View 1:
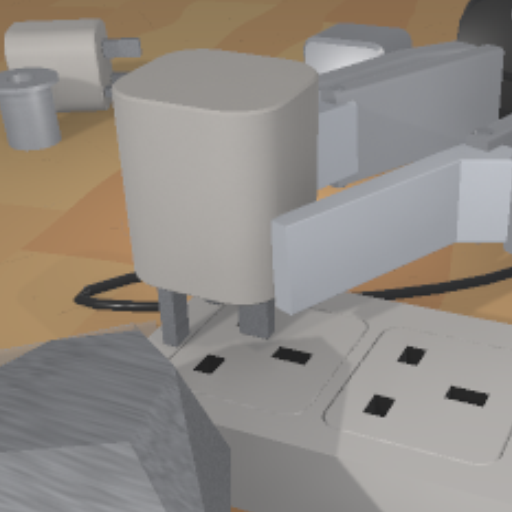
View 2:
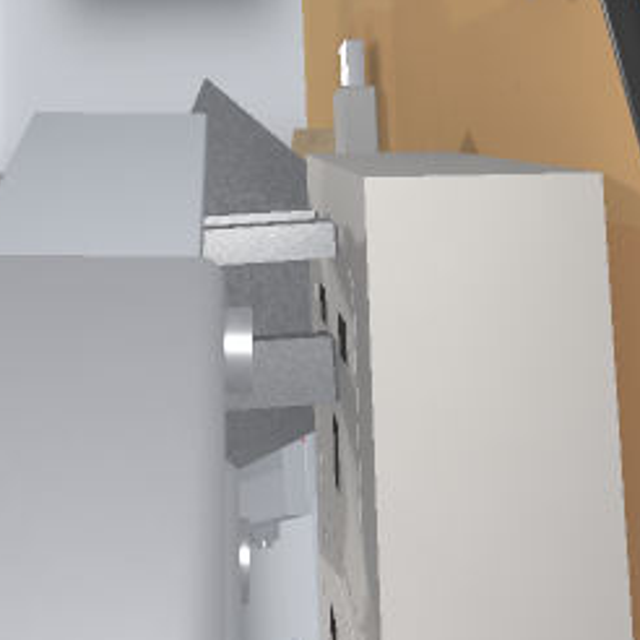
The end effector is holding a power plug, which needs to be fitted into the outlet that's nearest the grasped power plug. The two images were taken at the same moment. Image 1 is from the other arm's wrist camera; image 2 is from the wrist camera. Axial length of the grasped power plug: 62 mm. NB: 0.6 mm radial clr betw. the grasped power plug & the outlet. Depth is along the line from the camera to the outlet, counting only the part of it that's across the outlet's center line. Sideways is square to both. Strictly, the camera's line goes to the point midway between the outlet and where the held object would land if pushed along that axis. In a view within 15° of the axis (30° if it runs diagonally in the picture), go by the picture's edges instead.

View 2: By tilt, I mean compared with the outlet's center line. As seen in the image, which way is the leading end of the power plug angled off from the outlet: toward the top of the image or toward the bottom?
top
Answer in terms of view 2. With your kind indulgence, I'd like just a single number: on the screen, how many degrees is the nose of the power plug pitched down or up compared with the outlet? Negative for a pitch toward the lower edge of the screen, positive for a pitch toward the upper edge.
+2°
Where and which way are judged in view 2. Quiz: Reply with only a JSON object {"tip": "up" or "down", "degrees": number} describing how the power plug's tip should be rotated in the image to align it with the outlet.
{"tip": "down", "degrees": 2}
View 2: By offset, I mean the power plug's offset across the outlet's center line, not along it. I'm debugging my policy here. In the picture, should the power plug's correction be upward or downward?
Downward
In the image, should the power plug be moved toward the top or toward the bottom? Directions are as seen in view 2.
Bottom
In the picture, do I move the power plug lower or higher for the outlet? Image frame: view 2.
Move it lower in the picture.
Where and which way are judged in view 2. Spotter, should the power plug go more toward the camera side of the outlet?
No
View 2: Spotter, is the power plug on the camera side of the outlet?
Yes
